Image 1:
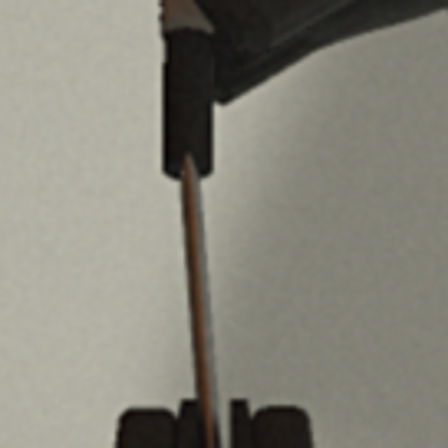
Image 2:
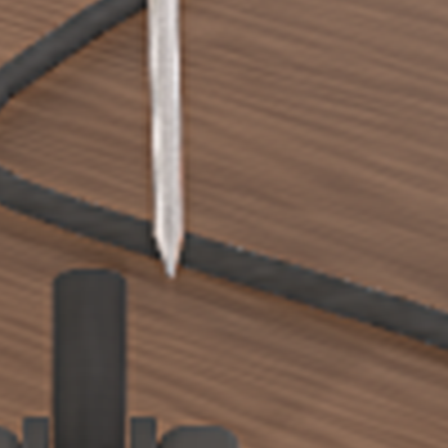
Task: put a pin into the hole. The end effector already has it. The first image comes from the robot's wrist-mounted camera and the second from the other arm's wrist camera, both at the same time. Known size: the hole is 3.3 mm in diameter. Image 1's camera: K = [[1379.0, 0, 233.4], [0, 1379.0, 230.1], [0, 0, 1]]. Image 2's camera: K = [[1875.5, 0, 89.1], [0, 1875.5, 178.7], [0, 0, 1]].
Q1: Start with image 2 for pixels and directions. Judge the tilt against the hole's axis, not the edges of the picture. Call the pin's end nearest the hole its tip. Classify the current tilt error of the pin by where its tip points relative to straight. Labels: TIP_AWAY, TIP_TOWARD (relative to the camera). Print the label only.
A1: TIP_AWAY
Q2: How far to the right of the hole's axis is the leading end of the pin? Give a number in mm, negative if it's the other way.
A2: 6.8
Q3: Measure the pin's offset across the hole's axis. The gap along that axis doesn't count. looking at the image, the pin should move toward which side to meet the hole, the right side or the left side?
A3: the left side
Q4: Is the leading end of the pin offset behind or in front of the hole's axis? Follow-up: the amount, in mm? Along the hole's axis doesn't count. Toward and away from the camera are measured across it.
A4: 1.9 mm behind
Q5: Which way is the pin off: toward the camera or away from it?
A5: Away from the camera, 1.9 mm.
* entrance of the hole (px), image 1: (187, 174)
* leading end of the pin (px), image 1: (187, 153)
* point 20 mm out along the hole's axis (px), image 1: (186, 337)
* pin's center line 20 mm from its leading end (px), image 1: (201, 324)
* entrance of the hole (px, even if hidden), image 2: (89, 275)
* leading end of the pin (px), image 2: (171, 278)
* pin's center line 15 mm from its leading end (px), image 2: (165, 106)
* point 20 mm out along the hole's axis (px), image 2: (89, 51)
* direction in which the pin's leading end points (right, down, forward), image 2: [0.02, 0.98, -0.20]
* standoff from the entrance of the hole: 0.2 mm
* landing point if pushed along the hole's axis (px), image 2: (171, 280)
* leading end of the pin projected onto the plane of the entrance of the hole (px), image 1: (187, 152)
